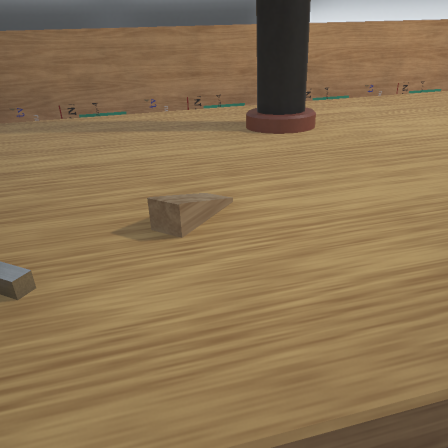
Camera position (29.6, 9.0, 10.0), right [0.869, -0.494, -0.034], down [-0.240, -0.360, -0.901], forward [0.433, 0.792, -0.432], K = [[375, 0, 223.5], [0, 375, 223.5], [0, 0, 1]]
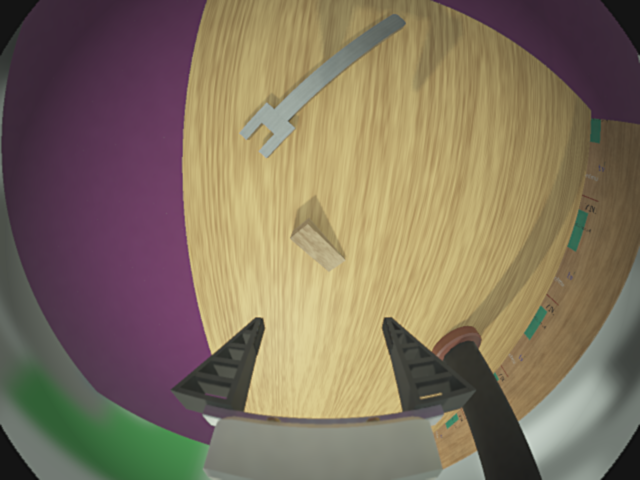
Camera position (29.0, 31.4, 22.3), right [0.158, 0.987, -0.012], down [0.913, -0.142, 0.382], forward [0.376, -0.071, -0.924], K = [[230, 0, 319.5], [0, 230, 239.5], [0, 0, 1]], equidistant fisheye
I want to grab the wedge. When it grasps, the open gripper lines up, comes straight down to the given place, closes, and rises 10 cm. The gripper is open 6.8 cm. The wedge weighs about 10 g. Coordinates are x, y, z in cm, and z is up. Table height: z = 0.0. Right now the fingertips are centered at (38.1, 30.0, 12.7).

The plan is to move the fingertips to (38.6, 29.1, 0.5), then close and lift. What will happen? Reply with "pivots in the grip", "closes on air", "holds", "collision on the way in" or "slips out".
holds

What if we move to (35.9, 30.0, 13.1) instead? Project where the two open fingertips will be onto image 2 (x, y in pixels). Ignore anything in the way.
(251, 297) and (383, 297)

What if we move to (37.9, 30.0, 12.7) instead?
(263, 320) and (382, 320)

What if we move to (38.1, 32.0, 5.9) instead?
(305, 263) and (387, 262)

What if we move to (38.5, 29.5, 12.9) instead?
(257, 331) and (374, 331)

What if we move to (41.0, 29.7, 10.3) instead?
(278, 330) and (371, 330)

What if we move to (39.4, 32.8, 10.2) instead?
(315, 308) and (411, 305)

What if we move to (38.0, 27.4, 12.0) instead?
(228, 317) and (336, 321)

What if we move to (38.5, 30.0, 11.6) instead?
(270, 317) and (379, 316)
